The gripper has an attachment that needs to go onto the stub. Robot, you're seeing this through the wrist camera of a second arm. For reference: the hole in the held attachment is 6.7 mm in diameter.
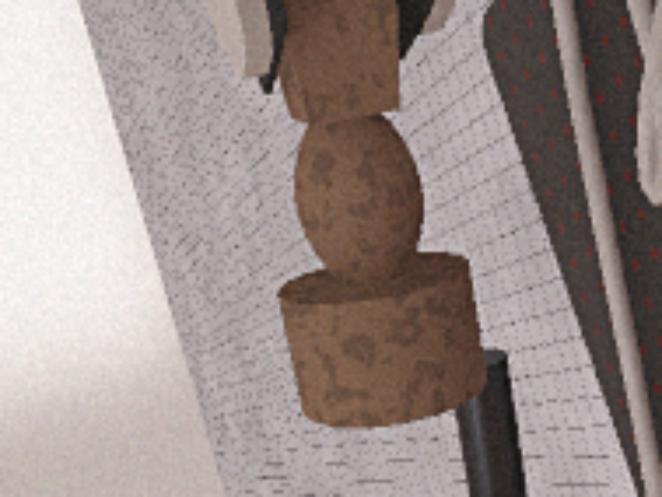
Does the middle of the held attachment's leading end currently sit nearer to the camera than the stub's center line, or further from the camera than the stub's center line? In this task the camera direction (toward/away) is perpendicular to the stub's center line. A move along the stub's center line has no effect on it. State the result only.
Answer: Nearer

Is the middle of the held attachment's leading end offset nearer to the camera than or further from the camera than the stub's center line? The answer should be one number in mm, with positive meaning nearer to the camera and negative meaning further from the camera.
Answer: 8

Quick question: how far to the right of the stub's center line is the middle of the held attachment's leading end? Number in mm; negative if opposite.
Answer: -8

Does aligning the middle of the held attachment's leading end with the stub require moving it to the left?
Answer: No
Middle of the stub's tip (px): [476, 358]
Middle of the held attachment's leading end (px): [395, 394]
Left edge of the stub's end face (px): [446, 363]
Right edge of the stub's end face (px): [507, 353]
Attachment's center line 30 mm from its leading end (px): [336, 71]
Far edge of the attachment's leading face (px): [393, 367]
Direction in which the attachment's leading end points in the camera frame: [0.13, 0.93, 0.34]
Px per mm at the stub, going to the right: 9.9
